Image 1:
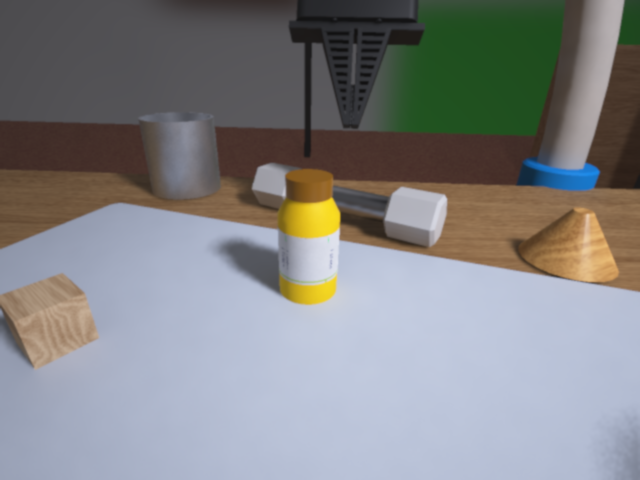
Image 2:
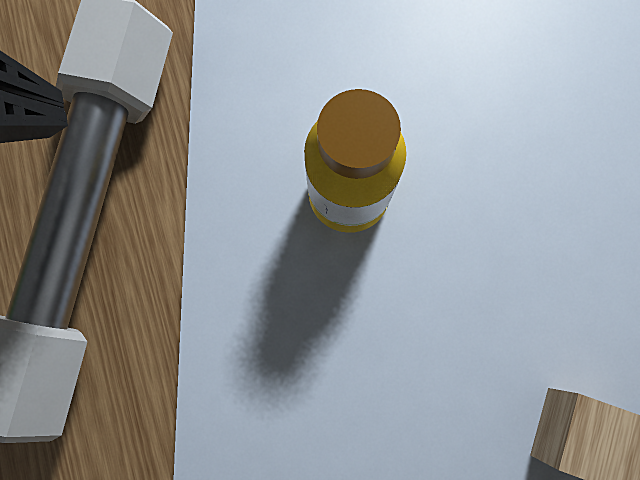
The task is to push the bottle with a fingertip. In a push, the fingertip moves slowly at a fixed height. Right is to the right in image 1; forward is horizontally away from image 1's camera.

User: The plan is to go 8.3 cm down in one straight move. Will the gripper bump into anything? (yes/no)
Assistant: yes
